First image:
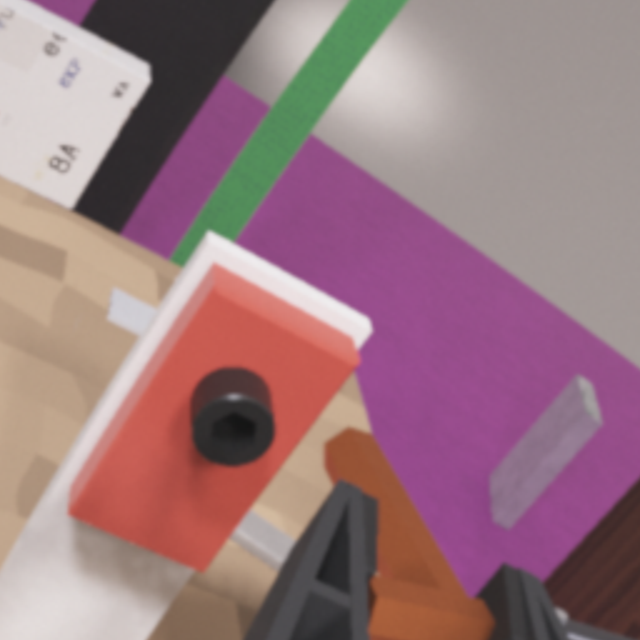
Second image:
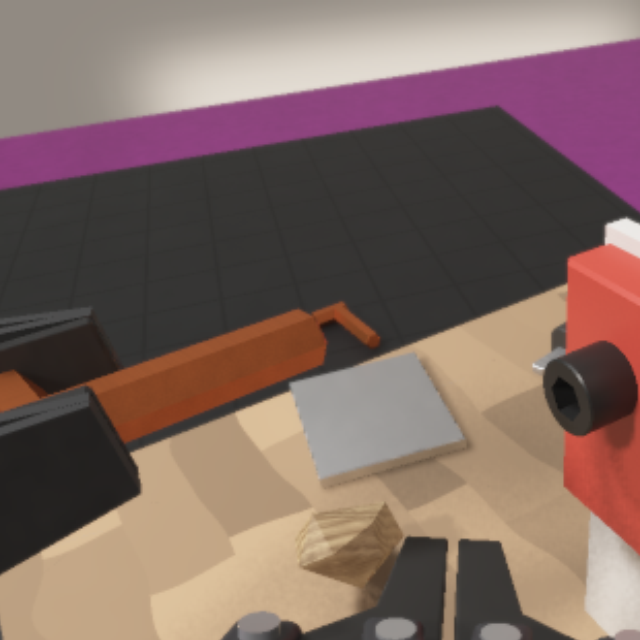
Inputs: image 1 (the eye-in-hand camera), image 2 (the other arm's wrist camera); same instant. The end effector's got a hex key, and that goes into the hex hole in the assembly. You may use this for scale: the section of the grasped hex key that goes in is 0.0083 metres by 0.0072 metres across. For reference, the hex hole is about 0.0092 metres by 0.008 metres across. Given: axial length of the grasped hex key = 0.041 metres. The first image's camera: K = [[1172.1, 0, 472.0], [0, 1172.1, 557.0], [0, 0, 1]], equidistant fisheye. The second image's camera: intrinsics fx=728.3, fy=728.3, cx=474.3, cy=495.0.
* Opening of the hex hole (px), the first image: (233, 433)
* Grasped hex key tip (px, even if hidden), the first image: (347, 448)
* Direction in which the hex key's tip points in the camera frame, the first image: [-0.39, -0.63, 0.67]
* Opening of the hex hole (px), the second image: (565, 399)
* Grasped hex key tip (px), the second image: (313, 335)
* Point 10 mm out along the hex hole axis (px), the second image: (522, 418)
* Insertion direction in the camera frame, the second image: [0.85, -0.40, 0.35]
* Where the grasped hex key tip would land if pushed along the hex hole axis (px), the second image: (563, 248)
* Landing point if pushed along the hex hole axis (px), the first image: (316, 305)

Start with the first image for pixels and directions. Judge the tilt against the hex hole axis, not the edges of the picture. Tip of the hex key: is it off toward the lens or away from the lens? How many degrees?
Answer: Toward the lens, 3°

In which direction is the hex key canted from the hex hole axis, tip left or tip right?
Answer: Left

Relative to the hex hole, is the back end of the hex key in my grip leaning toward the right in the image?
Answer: Yes

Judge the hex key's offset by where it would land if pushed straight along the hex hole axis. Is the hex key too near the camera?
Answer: Yes

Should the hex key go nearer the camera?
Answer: No

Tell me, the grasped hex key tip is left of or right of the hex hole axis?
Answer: Right

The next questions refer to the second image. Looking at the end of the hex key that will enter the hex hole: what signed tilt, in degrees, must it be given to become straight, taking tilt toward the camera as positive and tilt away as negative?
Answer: 11°
